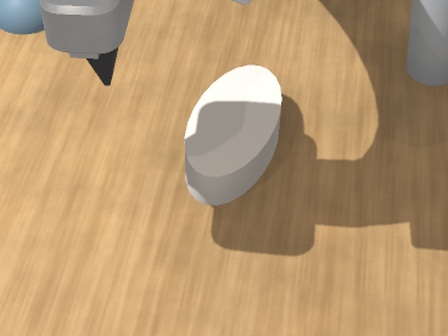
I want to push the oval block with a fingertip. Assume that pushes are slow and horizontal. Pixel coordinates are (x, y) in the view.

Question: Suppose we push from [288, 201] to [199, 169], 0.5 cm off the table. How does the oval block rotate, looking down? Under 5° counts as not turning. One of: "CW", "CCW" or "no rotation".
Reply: CW

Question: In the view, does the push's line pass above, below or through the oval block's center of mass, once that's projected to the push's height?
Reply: Below it
